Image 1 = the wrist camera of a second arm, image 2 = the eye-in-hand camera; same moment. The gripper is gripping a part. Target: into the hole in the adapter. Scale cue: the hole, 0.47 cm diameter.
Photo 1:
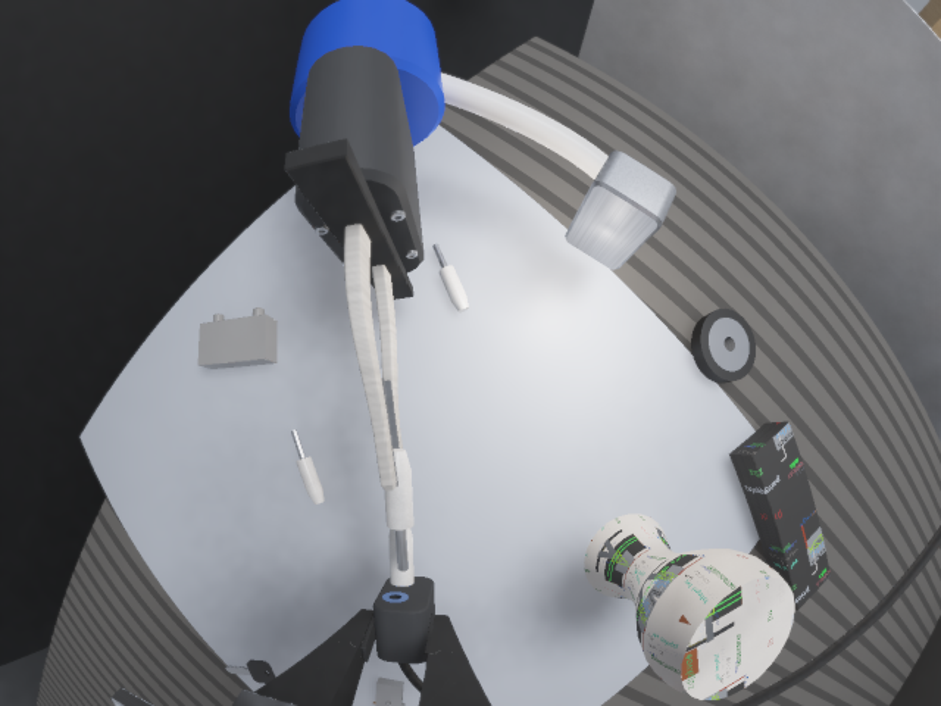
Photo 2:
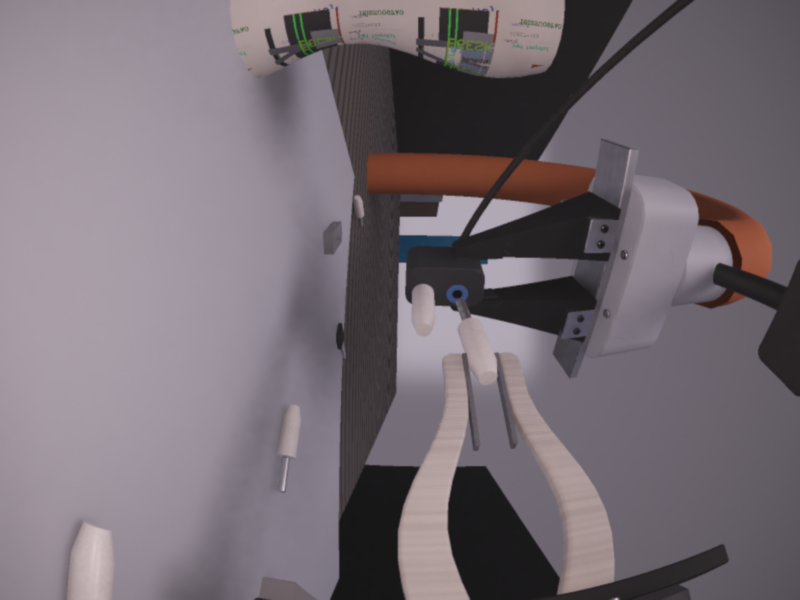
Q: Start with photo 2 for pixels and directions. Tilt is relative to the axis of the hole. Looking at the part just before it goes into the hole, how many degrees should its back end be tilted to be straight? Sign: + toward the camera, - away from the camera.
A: +2.5°
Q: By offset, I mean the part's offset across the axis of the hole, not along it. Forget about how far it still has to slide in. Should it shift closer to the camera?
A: No
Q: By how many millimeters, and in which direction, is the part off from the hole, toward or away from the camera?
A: 3.3 mm toward the camera
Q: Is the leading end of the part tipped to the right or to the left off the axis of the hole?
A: Left
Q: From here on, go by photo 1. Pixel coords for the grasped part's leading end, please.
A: (403,569)
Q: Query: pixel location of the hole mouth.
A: (395,597)
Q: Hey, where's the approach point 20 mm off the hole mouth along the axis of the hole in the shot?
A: (393,548)
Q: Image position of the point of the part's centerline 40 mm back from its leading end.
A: (397,464)
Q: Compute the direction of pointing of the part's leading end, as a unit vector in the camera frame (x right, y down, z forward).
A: [0.02, 1.00, -0.08]
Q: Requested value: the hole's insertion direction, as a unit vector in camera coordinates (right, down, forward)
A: [0.00, 0.98, -0.20]
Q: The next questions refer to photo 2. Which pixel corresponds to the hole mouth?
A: (457,294)
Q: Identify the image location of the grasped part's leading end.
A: (460,301)
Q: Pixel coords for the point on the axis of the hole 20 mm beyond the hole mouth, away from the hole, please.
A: (461,320)
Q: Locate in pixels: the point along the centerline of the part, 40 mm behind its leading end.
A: (484,367)
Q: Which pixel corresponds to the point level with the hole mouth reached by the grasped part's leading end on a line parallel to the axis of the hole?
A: (457,287)
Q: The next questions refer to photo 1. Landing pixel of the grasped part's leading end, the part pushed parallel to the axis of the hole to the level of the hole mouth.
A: (404,597)
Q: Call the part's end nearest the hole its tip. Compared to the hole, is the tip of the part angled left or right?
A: Right.
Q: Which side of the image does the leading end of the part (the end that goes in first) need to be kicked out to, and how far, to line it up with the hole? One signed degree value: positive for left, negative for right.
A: 2.2°
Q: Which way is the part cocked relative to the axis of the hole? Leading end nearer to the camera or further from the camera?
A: Further
